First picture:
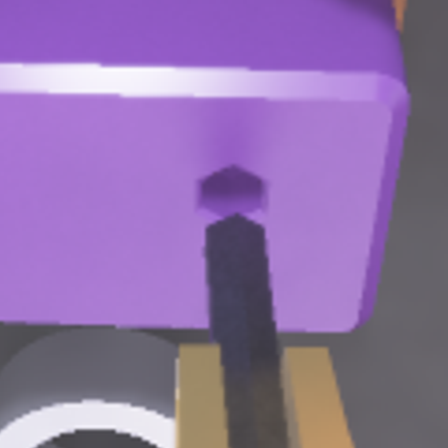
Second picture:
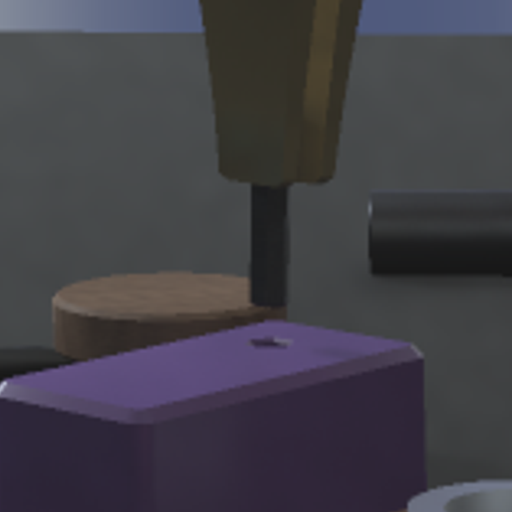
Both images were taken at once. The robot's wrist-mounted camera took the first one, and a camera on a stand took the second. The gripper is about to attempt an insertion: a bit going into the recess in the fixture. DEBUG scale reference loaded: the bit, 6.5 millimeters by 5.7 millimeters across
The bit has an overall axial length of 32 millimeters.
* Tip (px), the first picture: (233, 236)
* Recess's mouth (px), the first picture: (232, 198)
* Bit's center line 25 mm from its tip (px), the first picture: (250, 427)
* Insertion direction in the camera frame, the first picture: [0.06, -0.73, 0.68]
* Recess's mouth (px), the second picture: (269, 342)
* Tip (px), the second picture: (269, 304)
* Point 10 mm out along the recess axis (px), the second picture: (267, 280)
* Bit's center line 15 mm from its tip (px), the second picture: (270, 210)
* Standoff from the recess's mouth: 6 mm
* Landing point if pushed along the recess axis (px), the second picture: (270, 342)
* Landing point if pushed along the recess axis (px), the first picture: (233, 198)
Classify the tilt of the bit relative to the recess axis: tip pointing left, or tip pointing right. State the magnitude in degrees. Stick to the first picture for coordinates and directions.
Left, 3°
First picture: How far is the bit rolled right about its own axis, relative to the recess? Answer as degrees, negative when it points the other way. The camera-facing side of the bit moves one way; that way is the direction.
1
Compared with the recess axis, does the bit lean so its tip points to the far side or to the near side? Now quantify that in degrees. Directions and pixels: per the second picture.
Near side, 2°
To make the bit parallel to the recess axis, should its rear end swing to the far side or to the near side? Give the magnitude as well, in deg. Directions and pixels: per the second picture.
Near side, 2°
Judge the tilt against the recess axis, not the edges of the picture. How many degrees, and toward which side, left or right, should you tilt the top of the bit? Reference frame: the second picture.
3 degrees, left
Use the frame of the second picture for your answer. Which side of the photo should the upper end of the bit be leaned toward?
The left.
